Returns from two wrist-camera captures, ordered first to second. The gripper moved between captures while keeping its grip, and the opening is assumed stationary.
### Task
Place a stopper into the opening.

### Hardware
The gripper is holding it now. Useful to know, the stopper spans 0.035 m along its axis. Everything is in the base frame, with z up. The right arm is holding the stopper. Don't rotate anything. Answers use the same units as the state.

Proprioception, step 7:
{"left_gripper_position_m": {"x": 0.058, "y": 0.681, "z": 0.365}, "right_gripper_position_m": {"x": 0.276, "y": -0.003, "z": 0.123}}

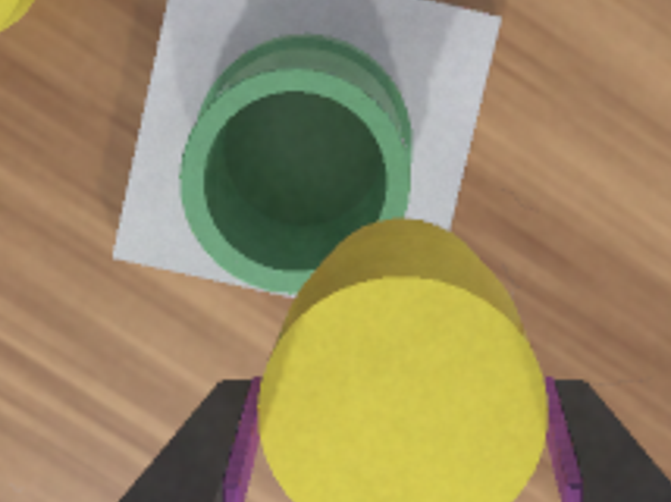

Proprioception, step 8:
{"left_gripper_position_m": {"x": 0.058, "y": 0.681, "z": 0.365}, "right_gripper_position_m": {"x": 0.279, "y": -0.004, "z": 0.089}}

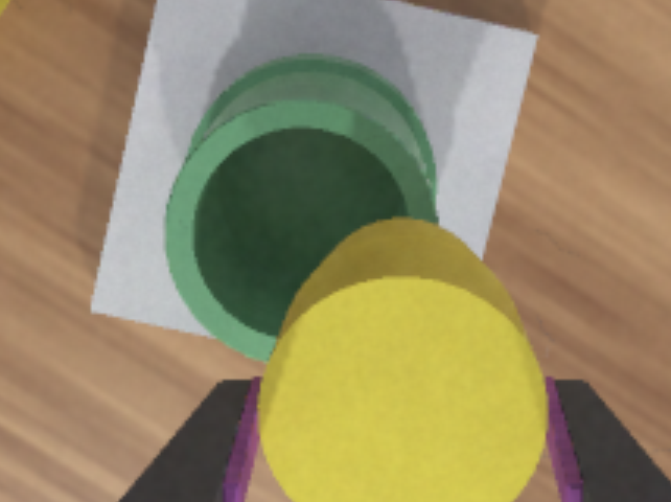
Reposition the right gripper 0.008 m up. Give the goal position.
{"x": 0.279, "y": -0.004, "z": 0.097}
